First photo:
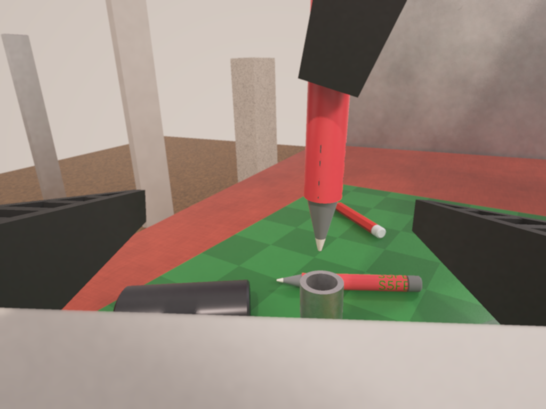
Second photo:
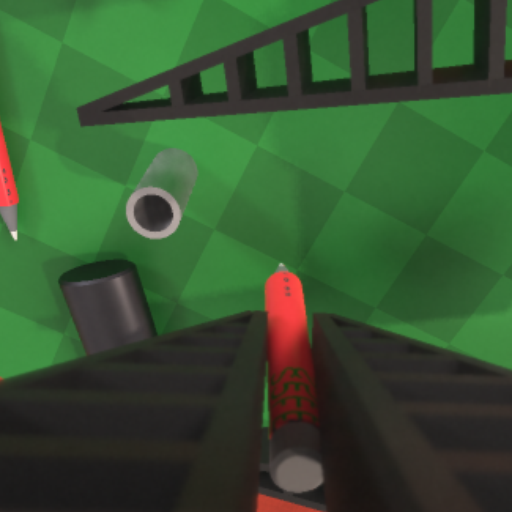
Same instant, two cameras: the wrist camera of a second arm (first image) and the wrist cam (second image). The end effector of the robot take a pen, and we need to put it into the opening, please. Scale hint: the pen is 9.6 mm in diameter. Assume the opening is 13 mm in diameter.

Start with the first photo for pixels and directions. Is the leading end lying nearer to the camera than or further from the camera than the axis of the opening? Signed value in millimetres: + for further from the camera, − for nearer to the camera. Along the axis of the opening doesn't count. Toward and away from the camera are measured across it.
-42

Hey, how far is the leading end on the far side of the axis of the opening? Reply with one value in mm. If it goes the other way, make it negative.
-42

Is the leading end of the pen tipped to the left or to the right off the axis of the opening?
Left

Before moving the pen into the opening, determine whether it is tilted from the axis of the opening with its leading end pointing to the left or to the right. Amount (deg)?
Left, 2°

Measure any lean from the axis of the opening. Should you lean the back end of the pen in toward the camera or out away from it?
away
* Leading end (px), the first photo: (319, 250)
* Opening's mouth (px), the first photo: (321, 281)
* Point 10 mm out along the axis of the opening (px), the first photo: (322, 260)
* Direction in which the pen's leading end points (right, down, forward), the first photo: [0.00, 0.92, 0.39]
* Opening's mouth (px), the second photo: (153, 213)
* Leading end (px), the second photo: (281, 264)
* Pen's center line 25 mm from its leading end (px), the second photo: (284, 304)
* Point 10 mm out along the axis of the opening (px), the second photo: (147, 224)
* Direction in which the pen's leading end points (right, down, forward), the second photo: [-0.03, -0.48, 0.88]
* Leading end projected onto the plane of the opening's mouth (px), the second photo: (282, 217)
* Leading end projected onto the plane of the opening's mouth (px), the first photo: (317, 356)
